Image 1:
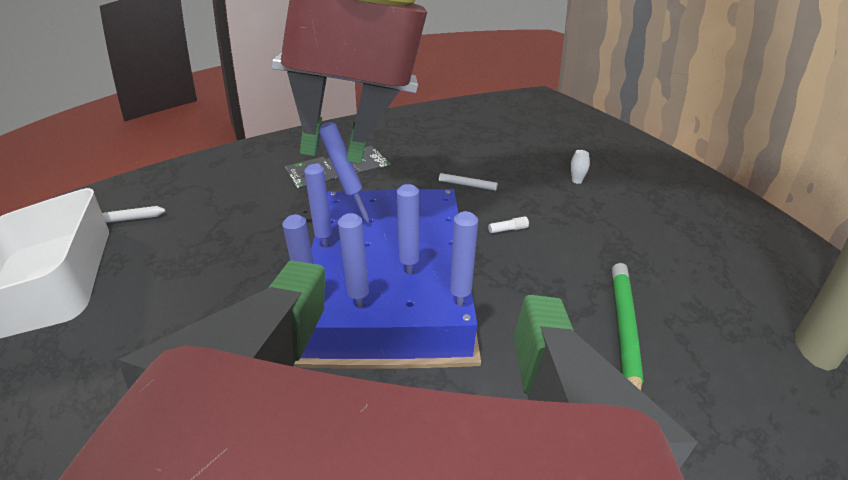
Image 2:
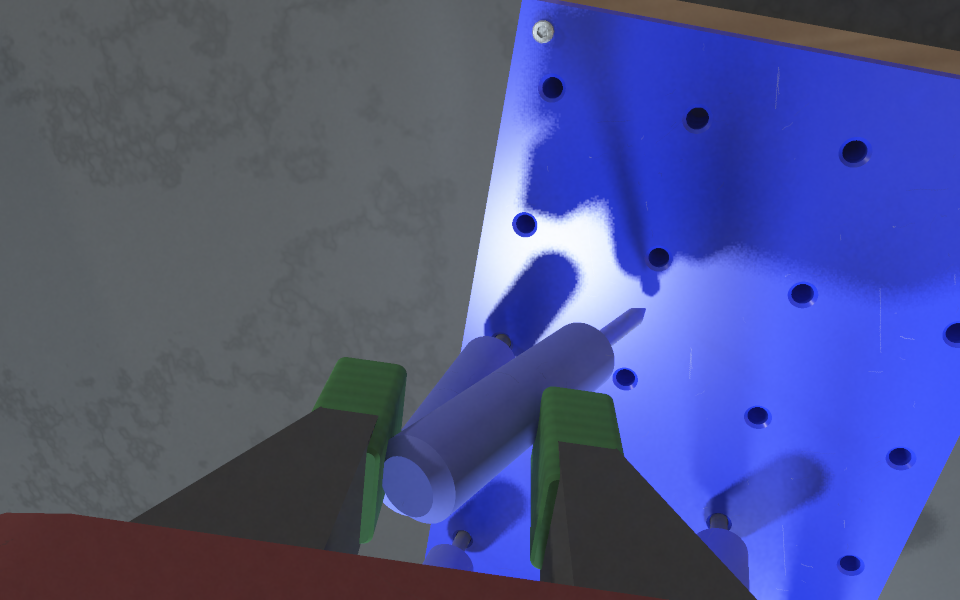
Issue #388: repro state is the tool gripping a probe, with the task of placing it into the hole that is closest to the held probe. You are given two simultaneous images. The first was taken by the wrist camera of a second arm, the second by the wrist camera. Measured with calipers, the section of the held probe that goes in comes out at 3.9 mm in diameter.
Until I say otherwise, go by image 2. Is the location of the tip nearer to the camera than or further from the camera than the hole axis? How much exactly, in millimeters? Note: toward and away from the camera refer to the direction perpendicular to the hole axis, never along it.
further, 10 mm

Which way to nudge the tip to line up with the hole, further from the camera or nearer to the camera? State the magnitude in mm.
nearer, 10 mm

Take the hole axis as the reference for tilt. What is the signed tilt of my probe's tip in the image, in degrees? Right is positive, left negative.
16.4°

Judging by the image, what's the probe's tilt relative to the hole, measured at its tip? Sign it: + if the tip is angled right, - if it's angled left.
16.4°
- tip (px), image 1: [368, 222]
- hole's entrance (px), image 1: [369, 220]
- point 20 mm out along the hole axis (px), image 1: [367, 197]
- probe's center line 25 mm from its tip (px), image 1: [356, 194]
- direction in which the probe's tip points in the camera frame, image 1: [0.27, 0.76, 0.59]
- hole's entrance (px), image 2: [658, 258]
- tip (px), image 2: [644, 309]
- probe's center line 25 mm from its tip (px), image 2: [593, 346]
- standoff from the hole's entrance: 5 mm
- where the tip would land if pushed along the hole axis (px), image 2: [646, 301]
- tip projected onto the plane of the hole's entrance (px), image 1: [368, 228]

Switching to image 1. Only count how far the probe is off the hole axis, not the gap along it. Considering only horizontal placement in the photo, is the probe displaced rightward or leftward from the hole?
It's displaced leftward.

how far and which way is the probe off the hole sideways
1 mm left

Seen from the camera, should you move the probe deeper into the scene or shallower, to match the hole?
Deeper
